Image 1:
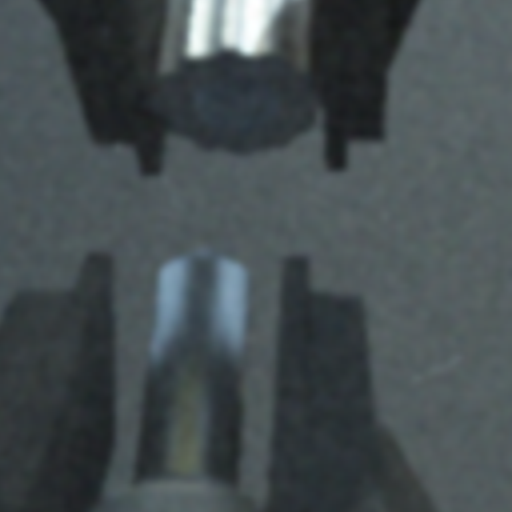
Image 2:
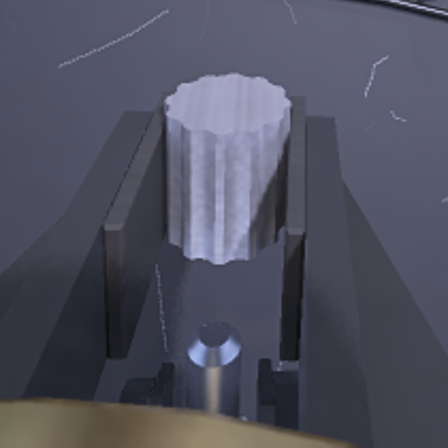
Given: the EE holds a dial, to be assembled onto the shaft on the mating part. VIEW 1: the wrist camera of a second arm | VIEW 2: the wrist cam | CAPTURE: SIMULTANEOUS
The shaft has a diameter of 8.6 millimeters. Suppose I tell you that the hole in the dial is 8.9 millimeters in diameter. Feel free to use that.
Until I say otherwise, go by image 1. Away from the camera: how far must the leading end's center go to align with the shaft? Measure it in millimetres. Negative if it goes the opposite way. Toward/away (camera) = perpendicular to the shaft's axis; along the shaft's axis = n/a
-1
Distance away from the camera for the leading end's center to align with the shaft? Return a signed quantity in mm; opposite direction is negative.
-1
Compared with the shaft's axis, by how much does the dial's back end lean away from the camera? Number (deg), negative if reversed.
0
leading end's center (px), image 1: (236, 103)
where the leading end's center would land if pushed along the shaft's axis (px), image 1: (223, 269)
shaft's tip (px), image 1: (207, 264)
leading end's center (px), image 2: (226, 221)
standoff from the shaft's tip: 20 mm
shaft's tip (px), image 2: (214, 334)
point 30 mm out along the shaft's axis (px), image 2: (216, 168)
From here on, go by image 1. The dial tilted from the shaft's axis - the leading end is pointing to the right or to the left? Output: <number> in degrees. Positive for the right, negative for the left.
0
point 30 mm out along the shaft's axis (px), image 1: (229, 30)
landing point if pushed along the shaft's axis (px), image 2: (224, 329)
